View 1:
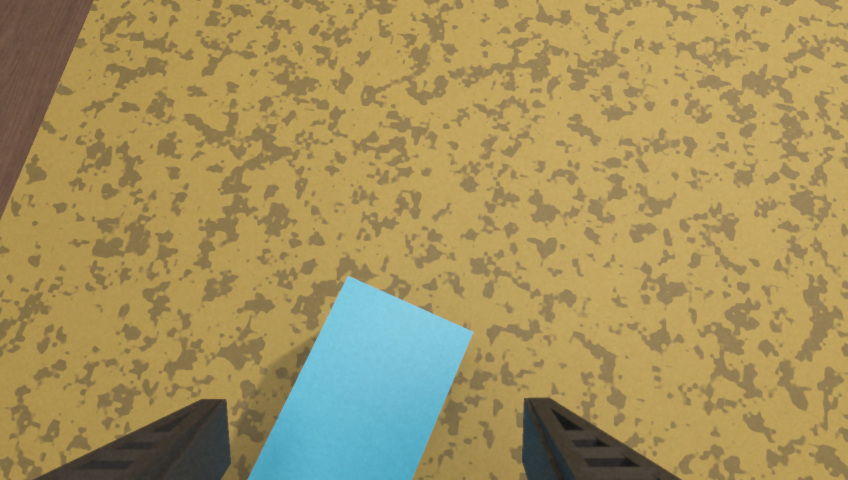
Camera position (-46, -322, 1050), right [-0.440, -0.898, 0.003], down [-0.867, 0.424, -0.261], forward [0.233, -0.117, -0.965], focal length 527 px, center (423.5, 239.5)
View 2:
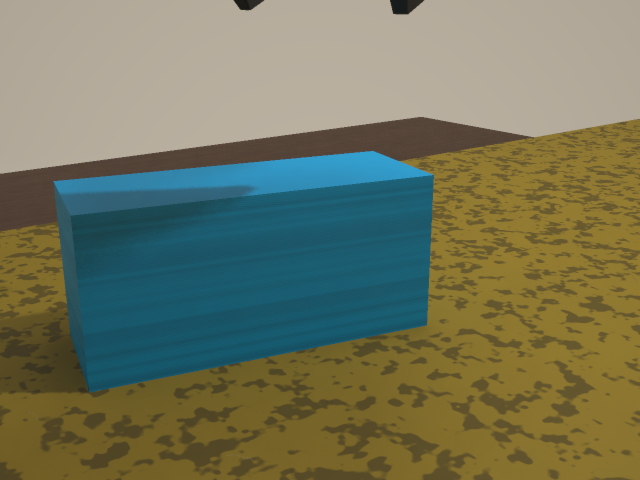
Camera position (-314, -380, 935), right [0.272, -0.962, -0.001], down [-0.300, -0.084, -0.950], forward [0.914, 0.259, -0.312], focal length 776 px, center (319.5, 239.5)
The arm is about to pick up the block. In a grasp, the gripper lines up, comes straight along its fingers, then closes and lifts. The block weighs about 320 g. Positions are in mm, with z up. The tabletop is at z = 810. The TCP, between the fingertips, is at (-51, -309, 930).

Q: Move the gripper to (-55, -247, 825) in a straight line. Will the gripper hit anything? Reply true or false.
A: true
